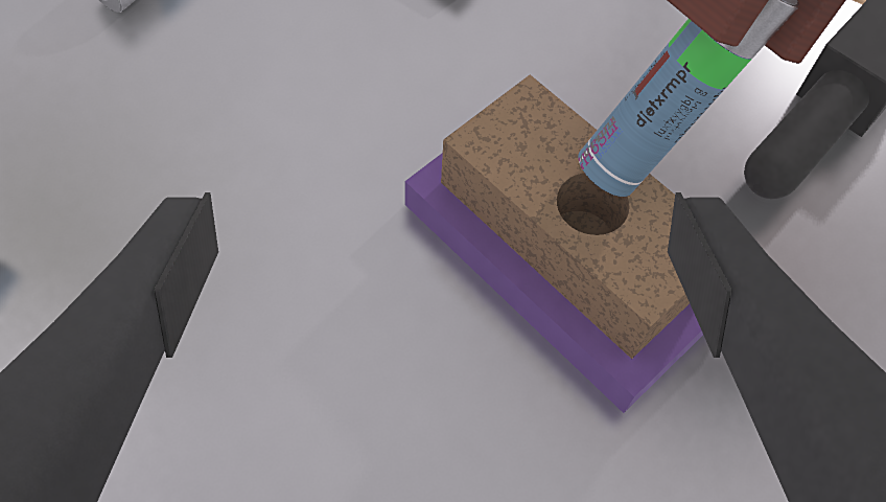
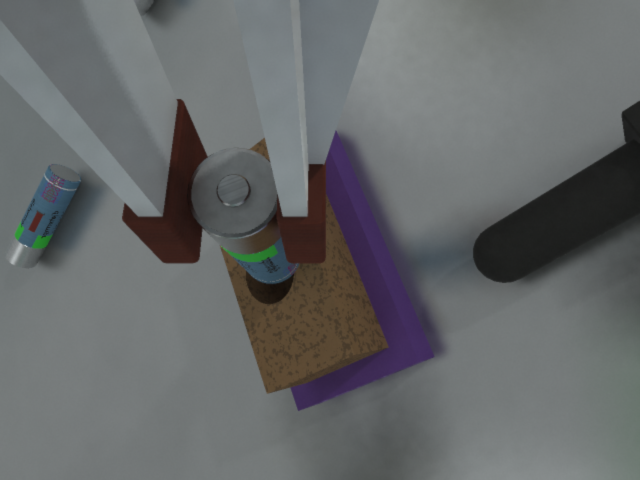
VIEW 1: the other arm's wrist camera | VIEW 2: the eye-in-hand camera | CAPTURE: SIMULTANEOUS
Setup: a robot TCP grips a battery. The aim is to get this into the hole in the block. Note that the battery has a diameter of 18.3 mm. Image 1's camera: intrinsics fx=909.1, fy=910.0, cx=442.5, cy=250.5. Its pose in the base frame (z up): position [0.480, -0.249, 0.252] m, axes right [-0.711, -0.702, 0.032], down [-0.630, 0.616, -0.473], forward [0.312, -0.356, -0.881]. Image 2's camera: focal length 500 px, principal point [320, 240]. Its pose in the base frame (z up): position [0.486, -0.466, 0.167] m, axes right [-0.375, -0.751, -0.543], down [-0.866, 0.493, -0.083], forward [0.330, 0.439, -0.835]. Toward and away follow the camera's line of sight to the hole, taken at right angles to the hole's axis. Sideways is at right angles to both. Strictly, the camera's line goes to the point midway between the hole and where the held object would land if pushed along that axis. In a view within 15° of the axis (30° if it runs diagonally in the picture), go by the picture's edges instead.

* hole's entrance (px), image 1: [592, 203]
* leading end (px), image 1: [604, 173]
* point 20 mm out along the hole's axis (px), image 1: [606, 163]
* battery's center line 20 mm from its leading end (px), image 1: [649, 120]
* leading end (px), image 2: [272, 255]
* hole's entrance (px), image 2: [269, 273]
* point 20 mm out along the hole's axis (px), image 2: [226, 271]
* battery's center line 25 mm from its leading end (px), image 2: [261, 237]
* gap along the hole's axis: 4.8 mm
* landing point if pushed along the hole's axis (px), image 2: [281, 256]
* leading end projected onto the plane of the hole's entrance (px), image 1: [601, 182]

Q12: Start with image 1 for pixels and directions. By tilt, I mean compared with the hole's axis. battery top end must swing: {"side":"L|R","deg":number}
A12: {"side":"L","deg":19}

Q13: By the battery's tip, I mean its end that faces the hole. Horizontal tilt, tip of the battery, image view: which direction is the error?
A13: Left

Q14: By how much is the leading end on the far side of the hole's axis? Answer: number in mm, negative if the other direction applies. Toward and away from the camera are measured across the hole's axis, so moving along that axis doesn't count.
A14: 7.5

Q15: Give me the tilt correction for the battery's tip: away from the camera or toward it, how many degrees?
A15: Away from the camera, 27°

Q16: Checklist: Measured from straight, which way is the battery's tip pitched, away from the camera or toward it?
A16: The tip is pitched 27° toward the camera.

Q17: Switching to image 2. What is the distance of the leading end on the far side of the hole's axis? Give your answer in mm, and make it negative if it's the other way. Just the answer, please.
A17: -4.6

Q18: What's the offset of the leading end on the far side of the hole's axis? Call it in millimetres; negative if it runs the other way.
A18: -4.6
